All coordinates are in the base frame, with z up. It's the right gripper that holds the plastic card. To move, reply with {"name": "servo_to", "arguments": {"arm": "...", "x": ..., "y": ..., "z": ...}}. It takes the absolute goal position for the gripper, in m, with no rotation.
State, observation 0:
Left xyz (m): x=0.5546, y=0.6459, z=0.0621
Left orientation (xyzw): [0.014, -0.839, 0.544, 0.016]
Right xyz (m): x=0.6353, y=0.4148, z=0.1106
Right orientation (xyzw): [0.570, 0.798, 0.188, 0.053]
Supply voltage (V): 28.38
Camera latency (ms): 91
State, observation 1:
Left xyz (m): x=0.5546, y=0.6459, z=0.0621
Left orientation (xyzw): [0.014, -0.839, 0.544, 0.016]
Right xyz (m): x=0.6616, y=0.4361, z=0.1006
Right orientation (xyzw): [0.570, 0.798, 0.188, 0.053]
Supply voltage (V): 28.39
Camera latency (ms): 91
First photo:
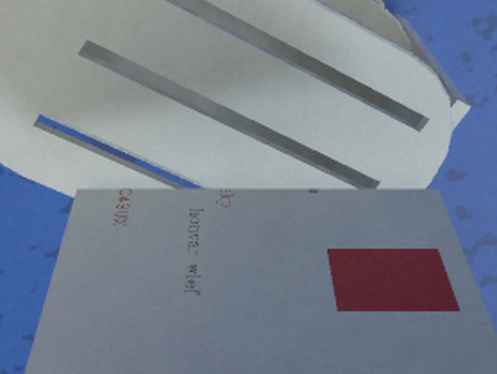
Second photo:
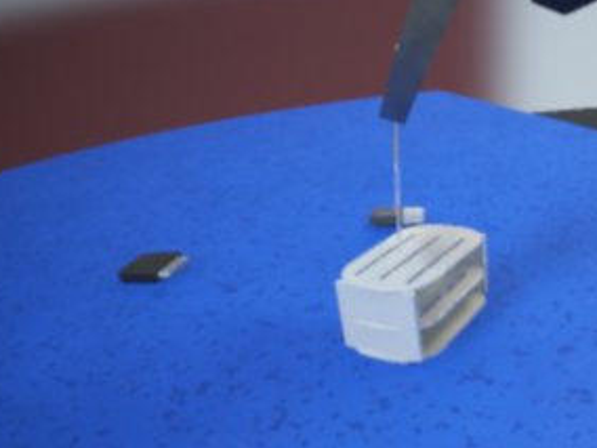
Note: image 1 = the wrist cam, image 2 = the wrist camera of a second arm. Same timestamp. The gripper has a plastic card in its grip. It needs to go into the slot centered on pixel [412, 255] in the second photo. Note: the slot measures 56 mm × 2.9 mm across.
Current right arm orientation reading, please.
[0.570, 0.798, 0.188, 0.053]
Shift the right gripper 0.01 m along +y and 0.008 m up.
{"name": "servo_to", "arguments": {"arm": "right", "x": 0.6616, "y": 0.4461, "z": 0.1086}}
